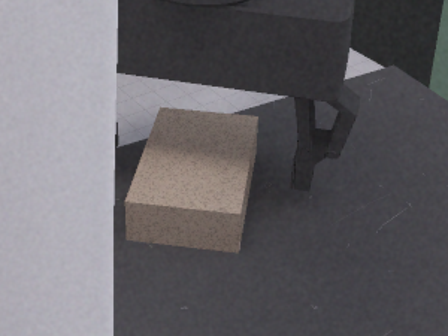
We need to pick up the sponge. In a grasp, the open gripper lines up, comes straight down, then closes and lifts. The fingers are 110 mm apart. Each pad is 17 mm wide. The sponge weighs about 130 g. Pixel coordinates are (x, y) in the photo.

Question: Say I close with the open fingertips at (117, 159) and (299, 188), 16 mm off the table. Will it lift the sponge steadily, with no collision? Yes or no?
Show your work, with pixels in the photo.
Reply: Way in: clear.
The fingers overlap it by 11 mm from their tips.
Width at the pads: 63 mm
Once gripped, the pads press on it head-on.
Weight: about 130 g
Center of mass: (196, 174), 1 mm horizontally from the middle of where it's gripped
The pads can hold that.
Answer: Yes
